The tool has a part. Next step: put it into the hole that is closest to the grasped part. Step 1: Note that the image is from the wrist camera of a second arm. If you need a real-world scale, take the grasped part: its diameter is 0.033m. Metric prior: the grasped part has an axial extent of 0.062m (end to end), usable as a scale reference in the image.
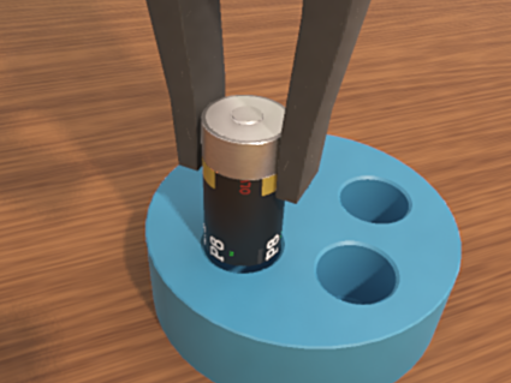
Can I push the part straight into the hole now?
Yes. It's lined up and straight, so push it straight in.
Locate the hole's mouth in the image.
[242, 242]
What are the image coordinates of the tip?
[243, 238]
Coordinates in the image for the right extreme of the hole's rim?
[281, 243]
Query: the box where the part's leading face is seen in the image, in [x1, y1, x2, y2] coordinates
[204, 213, 280, 266]
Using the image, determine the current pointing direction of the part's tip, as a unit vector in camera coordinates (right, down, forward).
[-0.08, 0.75, 0.66]
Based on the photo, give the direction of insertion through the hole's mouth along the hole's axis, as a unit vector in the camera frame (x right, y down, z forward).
[-0.08, 0.75, 0.66]
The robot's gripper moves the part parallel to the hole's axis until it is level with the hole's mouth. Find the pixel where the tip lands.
[242, 242]
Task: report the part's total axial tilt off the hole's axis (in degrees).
0 degrees
